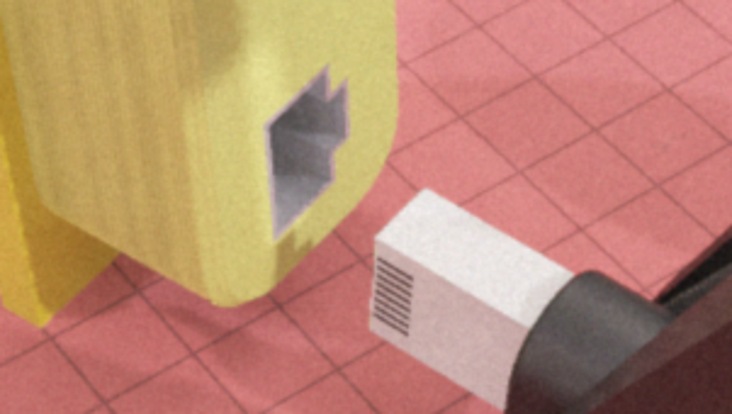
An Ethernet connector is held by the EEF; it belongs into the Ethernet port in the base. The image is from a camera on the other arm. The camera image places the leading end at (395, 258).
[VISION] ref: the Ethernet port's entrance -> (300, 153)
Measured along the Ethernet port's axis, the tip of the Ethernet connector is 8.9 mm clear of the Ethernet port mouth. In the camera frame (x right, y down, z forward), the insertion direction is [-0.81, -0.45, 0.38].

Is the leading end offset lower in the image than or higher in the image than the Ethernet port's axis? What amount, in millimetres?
lower, 3.9 mm

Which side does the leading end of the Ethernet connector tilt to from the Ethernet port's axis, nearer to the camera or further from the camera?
nearer

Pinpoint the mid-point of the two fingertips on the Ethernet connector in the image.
(593, 404)

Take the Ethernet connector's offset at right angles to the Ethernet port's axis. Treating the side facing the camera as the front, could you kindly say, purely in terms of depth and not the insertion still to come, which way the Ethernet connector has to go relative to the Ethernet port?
Toward the front

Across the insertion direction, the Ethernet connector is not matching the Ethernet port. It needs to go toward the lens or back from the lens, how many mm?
Toward the lens, 6.1 mm.

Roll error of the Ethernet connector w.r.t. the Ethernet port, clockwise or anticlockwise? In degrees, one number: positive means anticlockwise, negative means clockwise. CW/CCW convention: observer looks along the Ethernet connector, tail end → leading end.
-1

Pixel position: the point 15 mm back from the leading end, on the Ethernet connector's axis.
(548, 349)

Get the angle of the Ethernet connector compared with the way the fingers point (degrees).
61 degrees

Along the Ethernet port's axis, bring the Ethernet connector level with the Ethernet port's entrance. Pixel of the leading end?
(308, 212)

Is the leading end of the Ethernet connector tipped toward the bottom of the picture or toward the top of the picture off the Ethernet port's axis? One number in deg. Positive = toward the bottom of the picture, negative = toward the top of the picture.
-2

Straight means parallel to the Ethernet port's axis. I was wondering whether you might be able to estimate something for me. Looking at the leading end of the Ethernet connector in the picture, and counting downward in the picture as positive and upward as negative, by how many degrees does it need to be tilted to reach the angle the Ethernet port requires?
+2°

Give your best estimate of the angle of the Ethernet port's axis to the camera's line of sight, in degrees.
63 degrees

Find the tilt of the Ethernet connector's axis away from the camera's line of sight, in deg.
69 degrees

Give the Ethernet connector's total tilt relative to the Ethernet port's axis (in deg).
4 degrees
